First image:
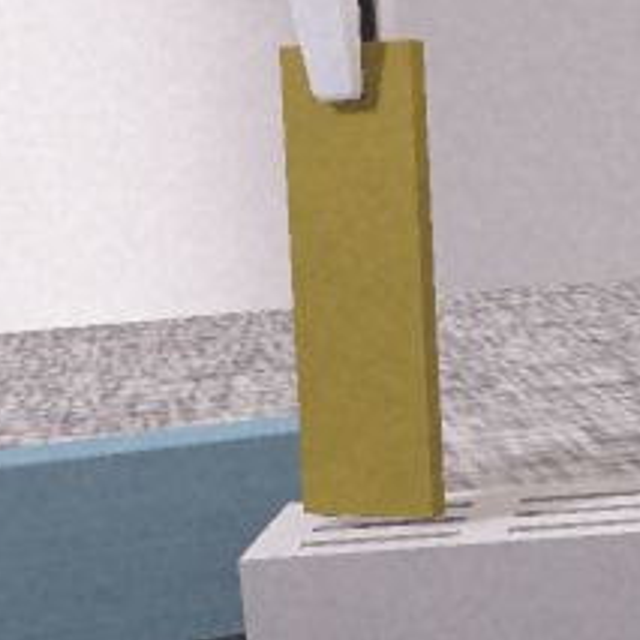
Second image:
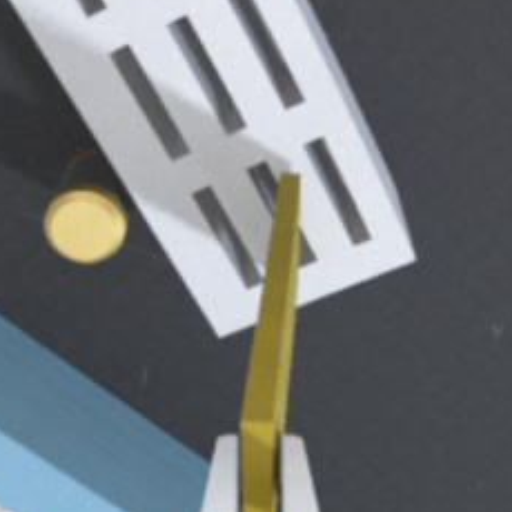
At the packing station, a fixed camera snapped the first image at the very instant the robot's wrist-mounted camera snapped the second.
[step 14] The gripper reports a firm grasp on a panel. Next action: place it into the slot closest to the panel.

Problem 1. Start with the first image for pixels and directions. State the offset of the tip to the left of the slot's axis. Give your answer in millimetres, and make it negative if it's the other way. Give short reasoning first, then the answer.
Tip at [374, 514], slot at [390, 524]
Gap along the axis ≈ 2.2 mm
Pushed straight in, it lands at [375, 525]
Its miss has a component of 14.6 px to the left
Scale that way ≈ 5.13 px/mm
Offset = 14.6 / 5.13 = 2.8 mm
=> +2.8
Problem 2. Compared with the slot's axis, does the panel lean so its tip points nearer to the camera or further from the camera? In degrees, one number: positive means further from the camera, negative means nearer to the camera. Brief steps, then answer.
If it were straight, the panel would be seen about 79° from end-on
It's seen about 83° from end-on
Its tail end leans 83 - 79 = 4° further from the camera, so its tip points nearer to the camera
=> -4
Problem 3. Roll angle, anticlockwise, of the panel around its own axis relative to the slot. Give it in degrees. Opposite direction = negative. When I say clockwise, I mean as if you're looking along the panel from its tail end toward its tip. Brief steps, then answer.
Across its tip, its midline runs from [311, 512] to [438, 516]
Matched to the slot, that would run from [298, 517] to [450, 512]
So it's rolled about 26° clockwise
=> -26
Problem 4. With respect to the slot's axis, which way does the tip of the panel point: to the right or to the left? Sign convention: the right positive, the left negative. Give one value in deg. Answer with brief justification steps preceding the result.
Tip at [374, 514]
50 mm back along its center line: [361, 261]
If it were straight, that would be at [348, 263]
The difference has a component of 12.8 px to the right
At about 5.23 px/mm, that's 12.8 / 5.23 = 2.4 mm
Its tail end leans asin(2.4 / 50) = 3° that way, so its tip points to the left
=> -3
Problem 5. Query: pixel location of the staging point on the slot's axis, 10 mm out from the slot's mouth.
[385, 474]
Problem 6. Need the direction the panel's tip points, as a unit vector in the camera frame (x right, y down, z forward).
[0.02, 0.99, 0.12]
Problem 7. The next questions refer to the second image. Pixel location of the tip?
[289, 228]
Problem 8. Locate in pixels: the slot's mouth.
[283, 216]
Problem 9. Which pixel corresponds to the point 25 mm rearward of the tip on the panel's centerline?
[283, 280]
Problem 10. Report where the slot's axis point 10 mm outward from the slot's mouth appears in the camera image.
[283, 235]
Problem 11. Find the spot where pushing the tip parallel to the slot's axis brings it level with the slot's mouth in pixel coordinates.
[289, 224]
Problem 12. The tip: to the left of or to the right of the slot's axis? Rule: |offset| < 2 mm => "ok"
ok
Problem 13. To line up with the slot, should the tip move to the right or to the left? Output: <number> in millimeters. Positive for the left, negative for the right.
+1.5
